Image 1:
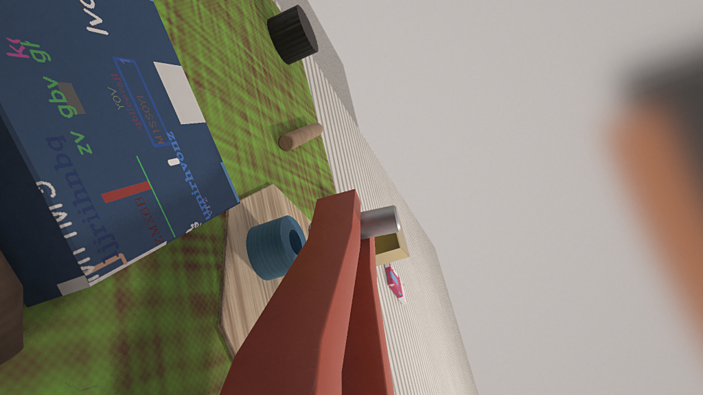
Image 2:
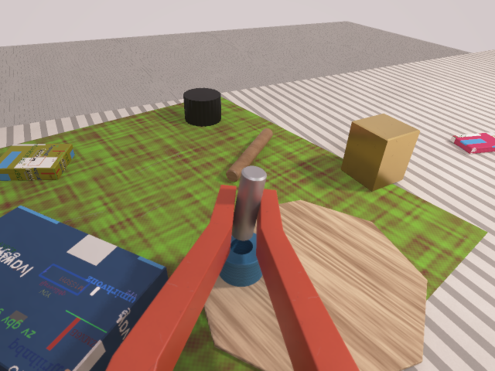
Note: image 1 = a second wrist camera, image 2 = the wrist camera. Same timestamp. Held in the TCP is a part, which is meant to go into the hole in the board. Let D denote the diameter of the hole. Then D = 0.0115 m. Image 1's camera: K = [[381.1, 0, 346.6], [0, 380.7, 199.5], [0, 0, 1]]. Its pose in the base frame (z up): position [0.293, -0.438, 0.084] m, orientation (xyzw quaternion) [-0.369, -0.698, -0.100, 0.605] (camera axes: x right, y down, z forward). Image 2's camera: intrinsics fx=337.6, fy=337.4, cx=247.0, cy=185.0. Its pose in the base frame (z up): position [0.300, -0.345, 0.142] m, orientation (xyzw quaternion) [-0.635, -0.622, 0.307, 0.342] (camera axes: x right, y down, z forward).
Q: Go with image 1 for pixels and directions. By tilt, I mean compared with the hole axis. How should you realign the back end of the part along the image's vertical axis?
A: Tilt it up
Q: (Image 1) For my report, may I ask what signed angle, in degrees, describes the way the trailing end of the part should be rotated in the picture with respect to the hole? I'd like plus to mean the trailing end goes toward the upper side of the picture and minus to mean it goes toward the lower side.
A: +5.7°
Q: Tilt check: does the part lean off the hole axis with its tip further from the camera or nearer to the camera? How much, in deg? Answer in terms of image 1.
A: Nearer, 4.4 degrees
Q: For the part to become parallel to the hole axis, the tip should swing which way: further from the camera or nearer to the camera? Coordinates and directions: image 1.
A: Further
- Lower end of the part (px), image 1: [312, 235]
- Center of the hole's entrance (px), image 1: [295, 242]
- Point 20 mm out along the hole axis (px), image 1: [338, 228]
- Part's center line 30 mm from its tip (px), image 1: [381, 221]
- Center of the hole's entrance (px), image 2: [241, 246]
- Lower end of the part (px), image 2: [241, 233]
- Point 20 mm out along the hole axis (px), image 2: [242, 215]
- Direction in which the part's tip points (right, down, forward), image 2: [-0.16, 0.80, 0.57]
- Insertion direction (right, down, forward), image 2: [-0.04, 0.81, 0.58]
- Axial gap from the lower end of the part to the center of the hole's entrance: 7.8 mm
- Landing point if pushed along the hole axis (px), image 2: [241, 245]
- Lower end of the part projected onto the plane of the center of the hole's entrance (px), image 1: [295, 240]
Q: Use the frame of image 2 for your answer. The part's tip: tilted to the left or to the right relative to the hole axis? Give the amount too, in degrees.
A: Left, 7.2 degrees
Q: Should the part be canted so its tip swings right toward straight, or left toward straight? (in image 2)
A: Right
